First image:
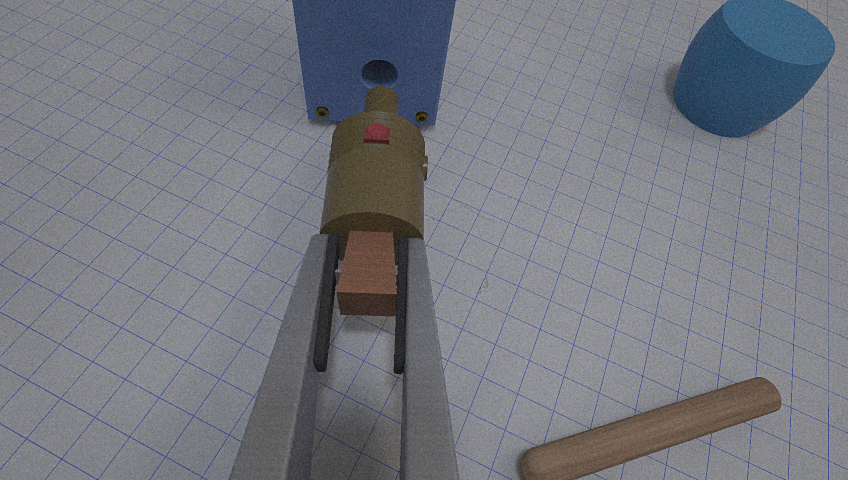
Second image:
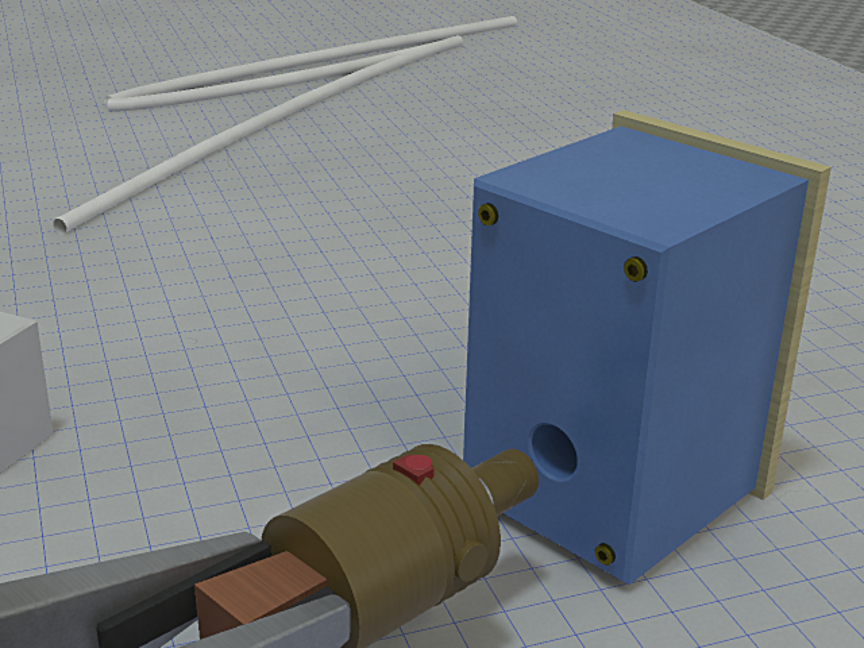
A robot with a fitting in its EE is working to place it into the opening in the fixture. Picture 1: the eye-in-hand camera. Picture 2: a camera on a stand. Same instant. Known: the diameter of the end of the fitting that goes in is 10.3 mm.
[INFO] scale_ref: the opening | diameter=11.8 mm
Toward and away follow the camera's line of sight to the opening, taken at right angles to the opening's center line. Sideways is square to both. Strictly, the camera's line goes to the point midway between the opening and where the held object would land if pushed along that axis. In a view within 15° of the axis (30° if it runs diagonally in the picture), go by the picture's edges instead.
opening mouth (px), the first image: x=379, y=75
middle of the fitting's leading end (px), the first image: x=382, y=98
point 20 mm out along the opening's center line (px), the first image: x=378, y=120
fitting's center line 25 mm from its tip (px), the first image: x=377, y=159
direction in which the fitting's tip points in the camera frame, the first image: [0.01, -0.85, 0.53]
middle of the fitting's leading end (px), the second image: x=520, y=472
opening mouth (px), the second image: x=552, y=452
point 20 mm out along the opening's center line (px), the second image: x=486, y=492
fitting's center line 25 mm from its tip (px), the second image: x=427, y=523
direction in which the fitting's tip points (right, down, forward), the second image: [0.72, -0.29, 0.63]
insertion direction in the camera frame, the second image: [0.70, -0.32, 0.64]
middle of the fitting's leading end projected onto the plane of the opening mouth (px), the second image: x=556, y=450
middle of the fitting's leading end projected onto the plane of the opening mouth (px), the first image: x=382, y=73

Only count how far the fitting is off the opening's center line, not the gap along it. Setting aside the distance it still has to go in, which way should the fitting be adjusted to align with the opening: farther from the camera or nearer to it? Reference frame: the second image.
Farther

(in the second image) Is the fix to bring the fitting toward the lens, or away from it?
Away from the lens, 1 mm.

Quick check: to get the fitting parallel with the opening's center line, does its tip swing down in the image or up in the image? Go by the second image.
up

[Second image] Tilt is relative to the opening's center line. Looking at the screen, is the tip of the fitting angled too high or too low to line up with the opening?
Too low

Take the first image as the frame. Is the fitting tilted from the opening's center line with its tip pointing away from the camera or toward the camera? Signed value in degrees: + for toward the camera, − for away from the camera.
-0.6

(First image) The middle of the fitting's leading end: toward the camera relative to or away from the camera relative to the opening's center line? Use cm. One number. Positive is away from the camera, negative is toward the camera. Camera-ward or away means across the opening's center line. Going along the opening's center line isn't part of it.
-0.1

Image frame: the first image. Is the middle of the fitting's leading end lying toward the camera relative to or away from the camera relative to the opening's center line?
toward
